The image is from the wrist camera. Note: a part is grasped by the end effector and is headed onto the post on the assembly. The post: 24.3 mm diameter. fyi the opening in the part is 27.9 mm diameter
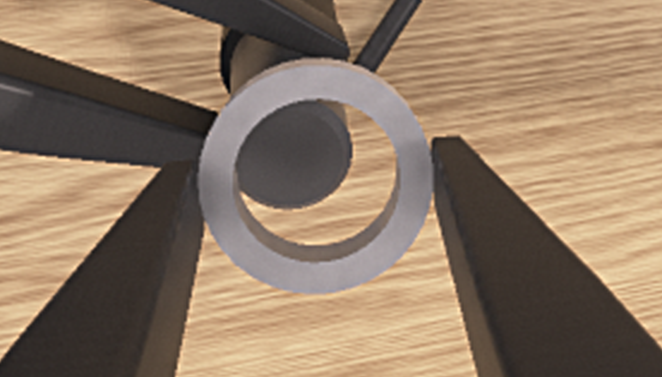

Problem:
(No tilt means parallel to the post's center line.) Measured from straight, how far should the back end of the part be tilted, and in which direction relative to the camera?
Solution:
13°, away from the camera
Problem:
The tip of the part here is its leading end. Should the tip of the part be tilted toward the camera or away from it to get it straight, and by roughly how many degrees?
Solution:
Toward the camera, 13°
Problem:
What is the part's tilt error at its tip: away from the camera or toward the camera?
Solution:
The tip is off by 13° away from the camera.
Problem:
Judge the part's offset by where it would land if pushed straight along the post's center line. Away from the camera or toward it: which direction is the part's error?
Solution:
Toward the camera.
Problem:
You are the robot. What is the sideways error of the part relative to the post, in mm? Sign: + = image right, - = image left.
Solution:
+5 mm
